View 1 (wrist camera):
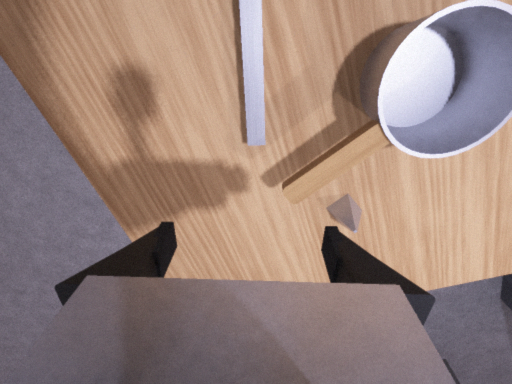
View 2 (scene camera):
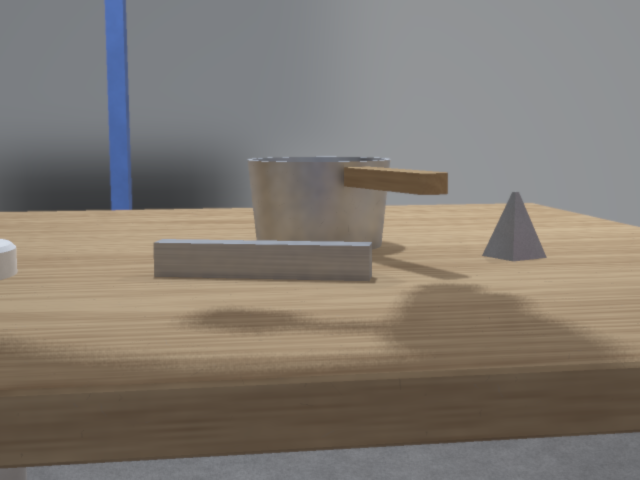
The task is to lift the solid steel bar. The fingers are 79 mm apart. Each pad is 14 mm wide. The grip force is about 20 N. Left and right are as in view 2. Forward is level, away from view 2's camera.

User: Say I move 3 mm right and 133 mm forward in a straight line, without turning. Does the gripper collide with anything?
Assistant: No.
